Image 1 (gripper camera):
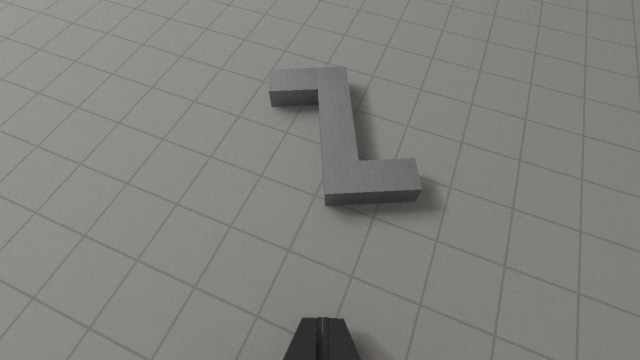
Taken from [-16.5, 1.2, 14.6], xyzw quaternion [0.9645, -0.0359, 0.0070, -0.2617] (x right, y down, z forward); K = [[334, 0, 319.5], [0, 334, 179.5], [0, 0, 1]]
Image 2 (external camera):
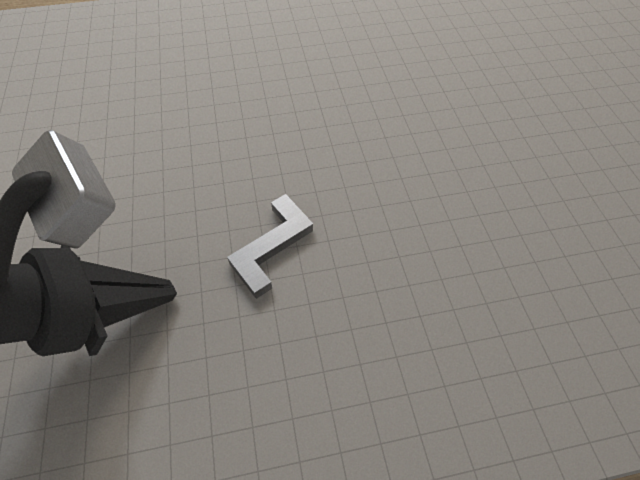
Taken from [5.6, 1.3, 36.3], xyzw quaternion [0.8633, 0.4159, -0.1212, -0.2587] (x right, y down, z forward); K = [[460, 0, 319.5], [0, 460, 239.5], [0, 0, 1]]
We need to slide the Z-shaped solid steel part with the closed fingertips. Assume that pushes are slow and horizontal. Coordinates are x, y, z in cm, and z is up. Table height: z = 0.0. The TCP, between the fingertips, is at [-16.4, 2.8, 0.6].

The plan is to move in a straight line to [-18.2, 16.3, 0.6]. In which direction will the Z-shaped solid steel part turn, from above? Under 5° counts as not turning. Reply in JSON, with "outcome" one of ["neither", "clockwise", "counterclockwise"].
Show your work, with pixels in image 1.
The push goes from [322, 325] to [273, 81].
In image 1, it goes mostly up.
The center of mass is at [336, 130].
The push's line passes left of the center of mass.
Pushing up, left of the center of mass, turns it clockwise.
Answer: {"outcome": "clockwise"}

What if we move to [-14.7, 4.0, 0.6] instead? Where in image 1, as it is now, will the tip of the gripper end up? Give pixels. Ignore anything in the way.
[361, 291]

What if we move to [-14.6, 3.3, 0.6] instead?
[367, 309]
